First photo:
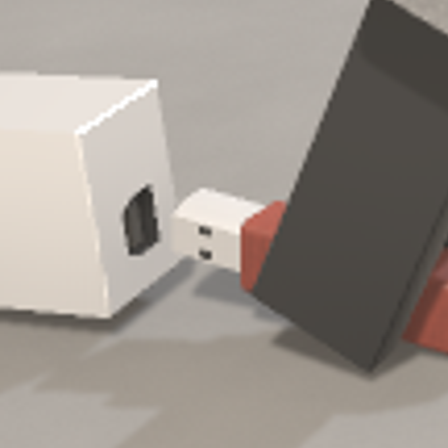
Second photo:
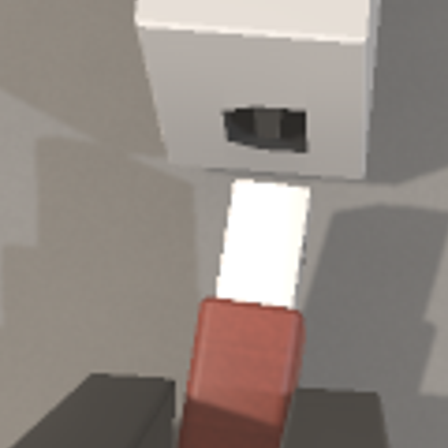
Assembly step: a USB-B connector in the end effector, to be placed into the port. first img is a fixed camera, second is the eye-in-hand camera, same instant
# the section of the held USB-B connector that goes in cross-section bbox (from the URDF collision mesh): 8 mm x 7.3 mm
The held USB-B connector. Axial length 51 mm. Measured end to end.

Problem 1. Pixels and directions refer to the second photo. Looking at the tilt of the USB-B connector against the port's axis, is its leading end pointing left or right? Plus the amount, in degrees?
2.8° right

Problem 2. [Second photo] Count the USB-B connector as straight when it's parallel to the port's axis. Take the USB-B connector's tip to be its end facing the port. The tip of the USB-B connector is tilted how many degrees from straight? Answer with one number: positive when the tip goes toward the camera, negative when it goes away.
+9.9°

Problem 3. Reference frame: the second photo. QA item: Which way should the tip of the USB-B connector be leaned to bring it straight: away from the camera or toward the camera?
The tip should be leaned 9.9° away from the camera.

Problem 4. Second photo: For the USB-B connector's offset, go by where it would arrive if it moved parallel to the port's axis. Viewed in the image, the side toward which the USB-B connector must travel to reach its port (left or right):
Left

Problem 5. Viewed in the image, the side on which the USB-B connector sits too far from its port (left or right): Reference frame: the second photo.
Right

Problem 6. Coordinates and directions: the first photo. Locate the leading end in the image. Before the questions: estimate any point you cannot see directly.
[186, 223]

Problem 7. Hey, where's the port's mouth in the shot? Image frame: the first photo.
[140, 223]

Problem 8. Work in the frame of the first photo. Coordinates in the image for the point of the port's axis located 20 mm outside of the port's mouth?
[263, 233]

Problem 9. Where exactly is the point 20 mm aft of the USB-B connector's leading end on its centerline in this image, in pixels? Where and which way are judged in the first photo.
[307, 259]

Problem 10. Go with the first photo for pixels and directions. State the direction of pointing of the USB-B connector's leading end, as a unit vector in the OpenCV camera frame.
[-0.85, -0.24, 0.47]

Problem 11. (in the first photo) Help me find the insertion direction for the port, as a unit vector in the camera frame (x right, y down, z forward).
[-0.87, -0.06, 0.49]

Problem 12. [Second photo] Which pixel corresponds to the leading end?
[274, 192]

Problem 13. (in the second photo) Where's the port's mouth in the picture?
[265, 129]

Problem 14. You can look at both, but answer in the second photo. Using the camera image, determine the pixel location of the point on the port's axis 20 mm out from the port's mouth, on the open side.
[245, 320]

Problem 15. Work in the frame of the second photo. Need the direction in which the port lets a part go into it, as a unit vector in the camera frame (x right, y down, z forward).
[0.08, -0.96, 0.27]

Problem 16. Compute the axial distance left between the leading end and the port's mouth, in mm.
6.6

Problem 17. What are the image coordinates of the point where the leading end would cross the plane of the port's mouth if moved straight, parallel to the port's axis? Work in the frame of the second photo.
[280, 131]

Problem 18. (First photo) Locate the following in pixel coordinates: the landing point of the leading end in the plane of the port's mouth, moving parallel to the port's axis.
[146, 219]
